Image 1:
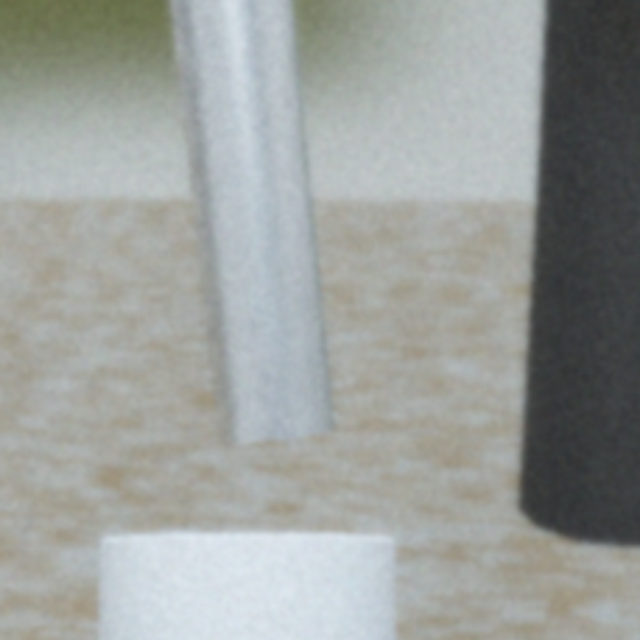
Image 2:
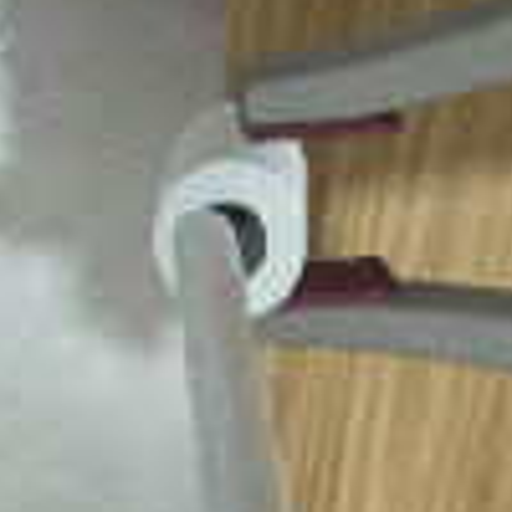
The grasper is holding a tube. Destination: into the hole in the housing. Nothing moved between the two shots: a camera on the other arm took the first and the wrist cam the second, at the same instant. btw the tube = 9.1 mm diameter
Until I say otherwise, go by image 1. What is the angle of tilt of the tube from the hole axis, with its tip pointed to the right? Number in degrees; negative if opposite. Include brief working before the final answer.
Tip at (276, 437)
30 mm back along its center line: (234, 36)
If it were straight, that would be at (277, 44)
The difference has a component of 42.1 px to the left
At about 13.29 px/mm, that's 42.1 / 13.29 = 3.2 mm
Its rear end leans asin(3.2 / 30) = 6° that way, so its tip points to the right
Answer: 6
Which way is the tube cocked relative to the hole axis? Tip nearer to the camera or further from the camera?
further
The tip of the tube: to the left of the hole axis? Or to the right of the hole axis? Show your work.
Tip at (276, 437), hole at (246, 537)
Gap along the axis ≈ 7.8 mm
Pushed straight in, it lands at (276, 538)
Its miss has a component of 30.2 px to the right
Scale that way ≈ 13.22 px/mm
Offset = 30.2 / 13.22 = 2.3 mm
Answer: right
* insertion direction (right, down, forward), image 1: [0.00, 1.00, 0.01]
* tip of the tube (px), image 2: (204, 242)
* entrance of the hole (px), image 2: (228, 243)
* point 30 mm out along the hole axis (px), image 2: (218, 312)
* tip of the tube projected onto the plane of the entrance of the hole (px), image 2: (207, 226)
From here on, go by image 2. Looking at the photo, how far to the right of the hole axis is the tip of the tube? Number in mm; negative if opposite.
-3.4
